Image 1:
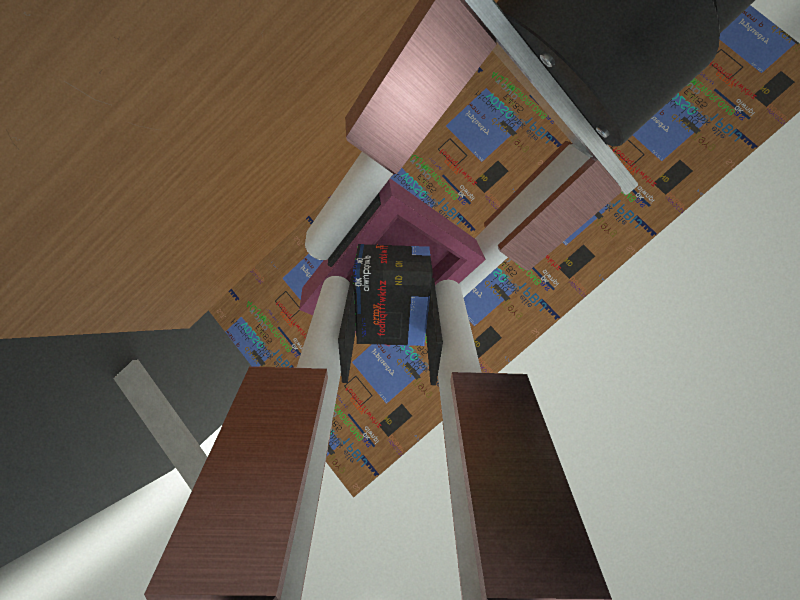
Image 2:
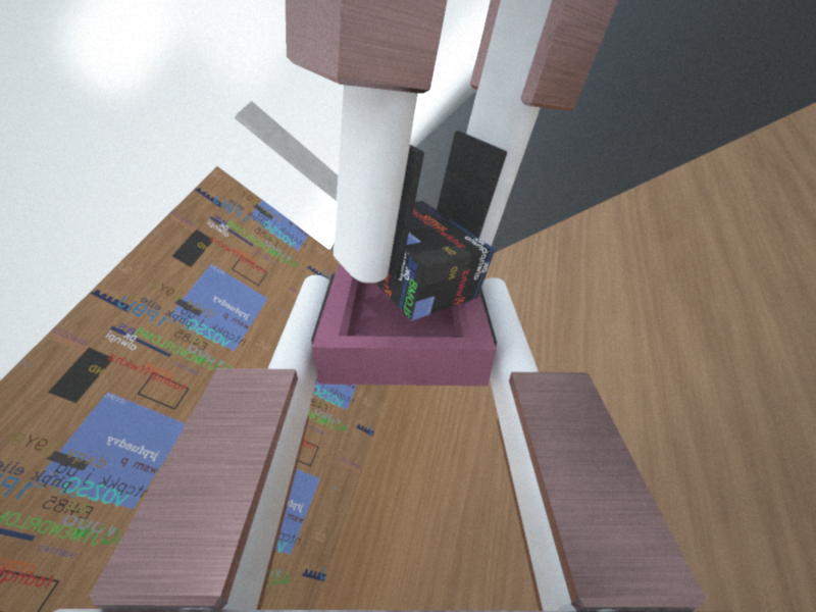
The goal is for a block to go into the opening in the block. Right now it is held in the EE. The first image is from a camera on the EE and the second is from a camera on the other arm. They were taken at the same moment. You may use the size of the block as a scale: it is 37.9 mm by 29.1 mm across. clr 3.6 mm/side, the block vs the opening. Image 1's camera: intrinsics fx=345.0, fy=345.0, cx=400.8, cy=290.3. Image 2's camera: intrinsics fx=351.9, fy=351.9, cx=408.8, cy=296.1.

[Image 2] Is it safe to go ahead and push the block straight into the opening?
No. Tilt the block's rear end 9 degrees left, pivoting on its leading end. Roll it 36 degrees clockwise, as seen from its rear end. Then slide it straight in.
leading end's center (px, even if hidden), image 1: (392, 282)
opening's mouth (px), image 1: (398, 276)
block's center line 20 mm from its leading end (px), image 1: (391, 310)
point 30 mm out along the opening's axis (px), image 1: (406, 325)
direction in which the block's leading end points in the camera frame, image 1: [0.00, -0.59, 0.81]
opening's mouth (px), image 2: (405, 290)
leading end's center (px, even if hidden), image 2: (412, 279)
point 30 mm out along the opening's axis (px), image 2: (406, 211)
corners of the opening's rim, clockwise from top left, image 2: (361, 259), (450, 260), (464, 333), (345, 331)
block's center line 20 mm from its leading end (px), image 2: (423, 228)
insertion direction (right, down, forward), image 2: [-0.02, 0.81, 0.58]
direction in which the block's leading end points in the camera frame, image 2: [-0.18, 0.79, 0.58]
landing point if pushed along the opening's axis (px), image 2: (412, 288)
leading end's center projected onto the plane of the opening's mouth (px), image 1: (391, 276)

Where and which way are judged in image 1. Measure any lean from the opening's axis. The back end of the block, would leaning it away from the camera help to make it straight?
Yes

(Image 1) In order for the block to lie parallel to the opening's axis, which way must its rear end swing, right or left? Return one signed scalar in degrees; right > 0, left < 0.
6

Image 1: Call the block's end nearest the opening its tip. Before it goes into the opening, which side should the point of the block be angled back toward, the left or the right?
It should be angled back toward the left.

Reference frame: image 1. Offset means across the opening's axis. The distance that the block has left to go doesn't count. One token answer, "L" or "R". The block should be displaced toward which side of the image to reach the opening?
R

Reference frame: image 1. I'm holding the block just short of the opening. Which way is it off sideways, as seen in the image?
Left.
